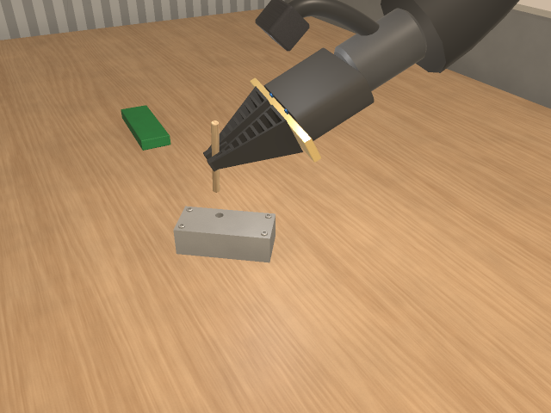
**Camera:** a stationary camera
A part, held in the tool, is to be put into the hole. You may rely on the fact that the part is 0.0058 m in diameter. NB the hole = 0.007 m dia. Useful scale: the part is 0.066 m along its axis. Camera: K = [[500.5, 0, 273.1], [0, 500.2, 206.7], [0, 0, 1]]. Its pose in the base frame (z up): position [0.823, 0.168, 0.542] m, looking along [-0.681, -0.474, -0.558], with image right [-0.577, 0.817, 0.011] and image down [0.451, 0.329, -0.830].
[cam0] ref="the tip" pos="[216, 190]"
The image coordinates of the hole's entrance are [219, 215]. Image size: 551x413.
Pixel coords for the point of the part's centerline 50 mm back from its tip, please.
[215, 140]

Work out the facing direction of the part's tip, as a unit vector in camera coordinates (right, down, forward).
[-0.06, 0.74, 0.67]

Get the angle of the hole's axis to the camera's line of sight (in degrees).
55°

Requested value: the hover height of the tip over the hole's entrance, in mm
25.9 mm

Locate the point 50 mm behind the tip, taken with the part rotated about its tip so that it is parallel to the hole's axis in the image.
[212, 135]

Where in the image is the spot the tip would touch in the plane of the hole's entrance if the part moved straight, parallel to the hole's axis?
[217, 216]

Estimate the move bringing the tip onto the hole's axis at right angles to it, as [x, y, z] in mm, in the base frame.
[-2.1, -0.2, 0.0]

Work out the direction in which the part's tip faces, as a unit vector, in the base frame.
[-0.09, -0.13, -0.99]

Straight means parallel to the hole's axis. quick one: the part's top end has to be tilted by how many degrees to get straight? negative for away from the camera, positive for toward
-9°

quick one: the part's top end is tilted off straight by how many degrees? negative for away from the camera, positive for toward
+9°

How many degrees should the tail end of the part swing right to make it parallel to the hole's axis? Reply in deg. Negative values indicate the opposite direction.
-2

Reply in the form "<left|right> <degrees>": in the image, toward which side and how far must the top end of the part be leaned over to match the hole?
left 2

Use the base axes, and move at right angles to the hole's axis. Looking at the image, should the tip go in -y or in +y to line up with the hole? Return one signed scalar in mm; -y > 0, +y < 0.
0.2

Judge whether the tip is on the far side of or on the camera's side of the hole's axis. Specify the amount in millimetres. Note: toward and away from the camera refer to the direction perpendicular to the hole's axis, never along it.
Camera's side, 1.6 mm
